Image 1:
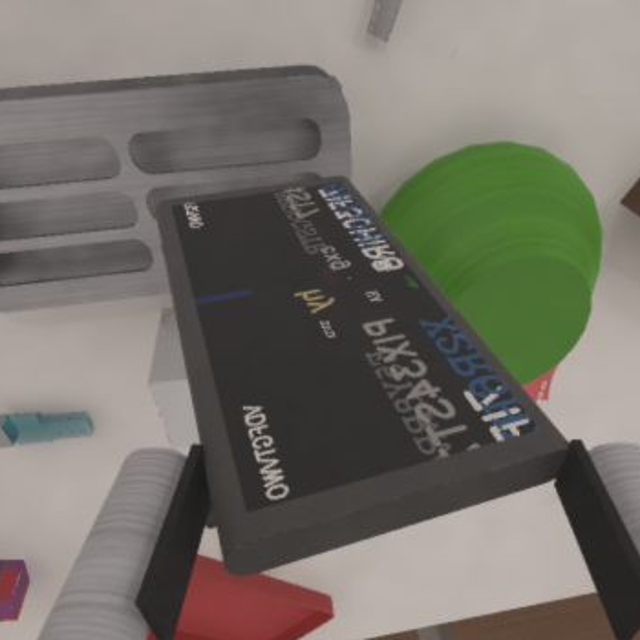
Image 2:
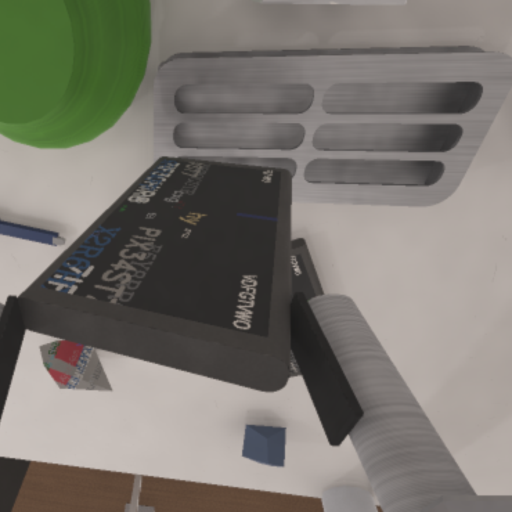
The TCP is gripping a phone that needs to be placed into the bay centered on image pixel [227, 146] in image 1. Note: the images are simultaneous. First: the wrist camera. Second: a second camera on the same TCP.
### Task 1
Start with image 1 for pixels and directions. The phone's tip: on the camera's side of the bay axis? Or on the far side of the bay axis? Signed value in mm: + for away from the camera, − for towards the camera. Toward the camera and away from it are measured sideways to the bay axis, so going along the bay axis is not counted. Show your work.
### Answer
Image 1: tip at (258, 203), bay at (227, 146)
Image 2: tip at (220, 173), bay at (232, 169)
Let g be the gap along the axis, d the offset away from image 1's camera, and s the offset to the right in image 1
s ≈ 9.2 mm
In image 1 it looks 14.0 mm out along the axis: 0.26 g + 0.96 d - 0.09 s = 14.0
In image 2 it looks 0.8 mm out along the axis: 0.36 g - 0.86 d - 0.36 s = 0.8
Solving: g = 29.3 mm, d = 7.5 mm
So: 7.5

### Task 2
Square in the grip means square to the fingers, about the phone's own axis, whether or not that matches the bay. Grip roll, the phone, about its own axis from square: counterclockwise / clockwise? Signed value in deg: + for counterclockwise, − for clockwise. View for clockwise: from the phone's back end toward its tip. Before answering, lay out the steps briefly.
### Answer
Across its tip, its midline runs from (157, 218) to (350, 190)
Square in the fingers, that would run from (157, 220) to (350, 188)
So it's rolled about 1° clockwise
So: -1

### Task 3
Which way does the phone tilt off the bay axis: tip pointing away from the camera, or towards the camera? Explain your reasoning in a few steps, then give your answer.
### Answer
Tip at (258, 203)
50 mm back along its center line: (300, 287)
If it were straight, that would be at (264, 281)
The difference has a component of 7.0 px away from the camera
At about 3.75 px/mm, that's 7.0 / 3.75 = 1.9 mm
Its back end leans asin(1.9 / 50) = 2° that way, so its tip points towards the camera
So: Towards

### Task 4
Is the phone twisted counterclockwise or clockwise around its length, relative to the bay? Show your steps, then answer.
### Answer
Across its tip, its midline runs from (157, 218) to (350, 190)
Matched to the bay, that would run from (158, 221) to (350, 187)
So it's rolled about 2° clockwise
So: Clockwise

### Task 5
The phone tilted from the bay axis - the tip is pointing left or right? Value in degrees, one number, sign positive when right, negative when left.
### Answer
-10
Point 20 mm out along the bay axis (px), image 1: (226, 165)
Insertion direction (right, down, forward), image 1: [-0.16, -0.70, 0.69]
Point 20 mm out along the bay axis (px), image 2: (234, 184)
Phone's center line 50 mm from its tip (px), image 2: (199, 215)
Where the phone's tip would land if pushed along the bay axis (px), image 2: (219, 151)
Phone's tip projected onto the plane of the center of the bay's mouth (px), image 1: (255, 172)

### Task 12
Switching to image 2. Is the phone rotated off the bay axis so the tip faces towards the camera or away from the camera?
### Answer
Away

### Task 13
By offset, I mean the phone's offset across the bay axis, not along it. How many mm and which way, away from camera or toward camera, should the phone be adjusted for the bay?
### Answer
10.2 mm away from the camera.

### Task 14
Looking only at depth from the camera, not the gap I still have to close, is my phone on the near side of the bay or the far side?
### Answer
It's on the near side.
